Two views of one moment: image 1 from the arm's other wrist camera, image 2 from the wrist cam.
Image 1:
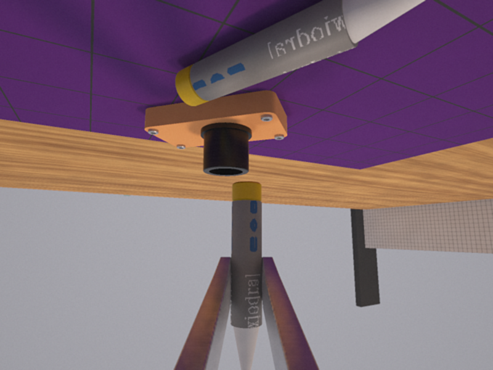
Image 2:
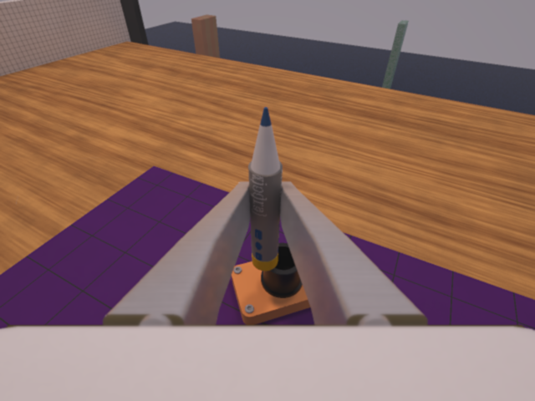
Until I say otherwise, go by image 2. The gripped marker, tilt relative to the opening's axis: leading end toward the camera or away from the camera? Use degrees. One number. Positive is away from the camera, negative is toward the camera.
0

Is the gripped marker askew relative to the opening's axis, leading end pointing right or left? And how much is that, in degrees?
0 deg

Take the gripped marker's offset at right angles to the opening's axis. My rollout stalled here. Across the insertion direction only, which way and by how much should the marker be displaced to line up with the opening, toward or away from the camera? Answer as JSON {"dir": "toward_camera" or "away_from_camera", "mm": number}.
{"dir": "away_from_camera", "mm": 10.4}

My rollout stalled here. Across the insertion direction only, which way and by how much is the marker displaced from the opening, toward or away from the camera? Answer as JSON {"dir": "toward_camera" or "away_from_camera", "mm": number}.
{"dir": "toward_camera", "mm": 10.4}
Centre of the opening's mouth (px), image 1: [225, 171]
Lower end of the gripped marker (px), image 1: [246, 183]
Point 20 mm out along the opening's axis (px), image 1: [225, 203]
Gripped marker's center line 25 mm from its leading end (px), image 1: [246, 226]
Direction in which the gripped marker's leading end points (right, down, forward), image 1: [0.00, -0.99, 0.16]
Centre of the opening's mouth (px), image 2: [283, 257]
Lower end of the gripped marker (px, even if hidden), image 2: [264, 261]
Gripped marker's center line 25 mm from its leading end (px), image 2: [265, 236]
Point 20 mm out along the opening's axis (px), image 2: [284, 239]
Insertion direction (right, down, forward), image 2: [0.00, 0.77, 0.64]
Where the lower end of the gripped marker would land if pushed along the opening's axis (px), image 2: [264, 269]
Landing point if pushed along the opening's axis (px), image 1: [246, 168]
